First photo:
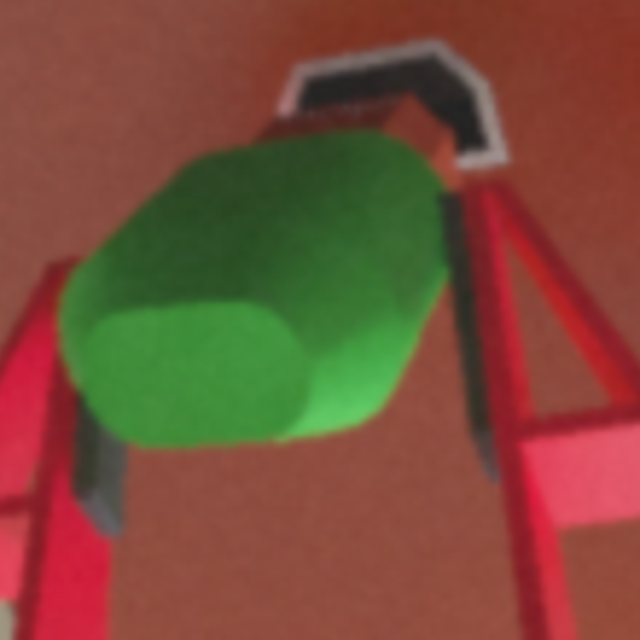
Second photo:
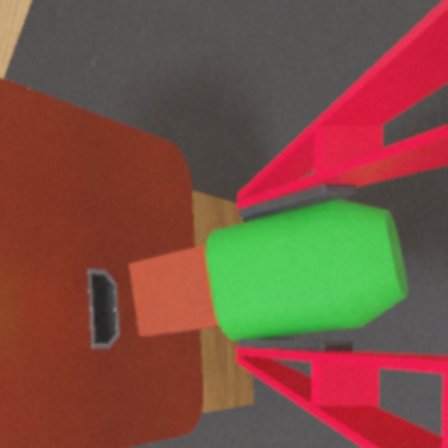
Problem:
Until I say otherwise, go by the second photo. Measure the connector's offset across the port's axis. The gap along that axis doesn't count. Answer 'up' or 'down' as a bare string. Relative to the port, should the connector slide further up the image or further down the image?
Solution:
down

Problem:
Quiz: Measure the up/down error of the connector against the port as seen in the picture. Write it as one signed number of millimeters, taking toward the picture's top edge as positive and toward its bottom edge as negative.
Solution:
+1.1 mm

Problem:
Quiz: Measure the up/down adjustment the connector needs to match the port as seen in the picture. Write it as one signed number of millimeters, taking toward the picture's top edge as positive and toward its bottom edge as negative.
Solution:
-1.1 mm

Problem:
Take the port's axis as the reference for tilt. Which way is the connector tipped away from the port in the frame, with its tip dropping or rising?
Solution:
dropping

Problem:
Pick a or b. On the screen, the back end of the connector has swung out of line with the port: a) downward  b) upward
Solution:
b

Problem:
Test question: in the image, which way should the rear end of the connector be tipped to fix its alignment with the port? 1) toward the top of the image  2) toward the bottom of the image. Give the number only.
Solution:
2

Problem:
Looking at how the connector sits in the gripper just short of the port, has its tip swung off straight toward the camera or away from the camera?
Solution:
Its tip has swung 3° toward the camera.

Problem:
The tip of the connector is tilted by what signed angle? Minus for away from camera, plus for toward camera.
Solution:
+3°
